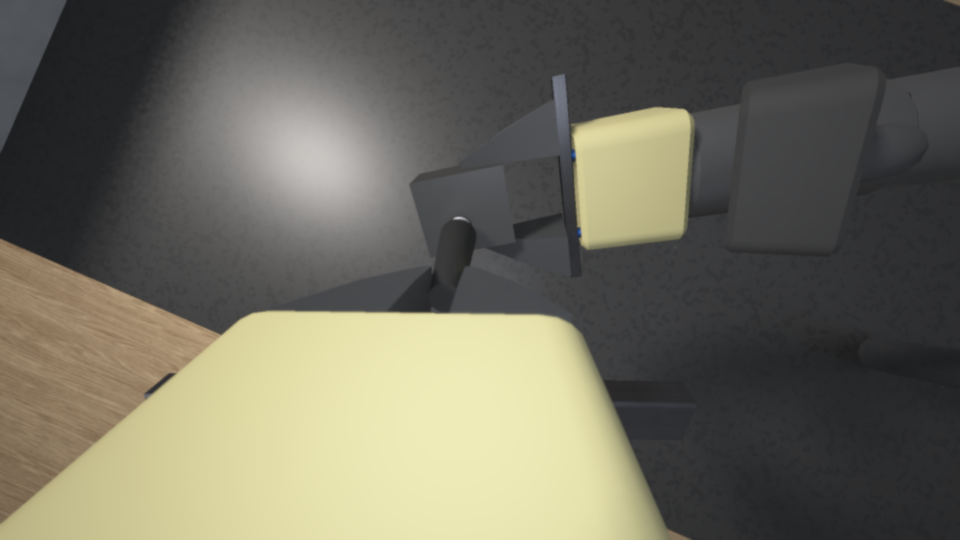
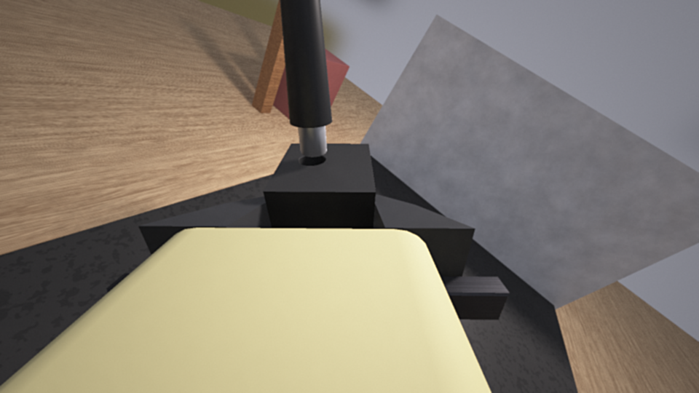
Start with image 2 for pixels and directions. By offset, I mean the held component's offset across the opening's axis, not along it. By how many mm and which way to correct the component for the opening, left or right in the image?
1 mm left
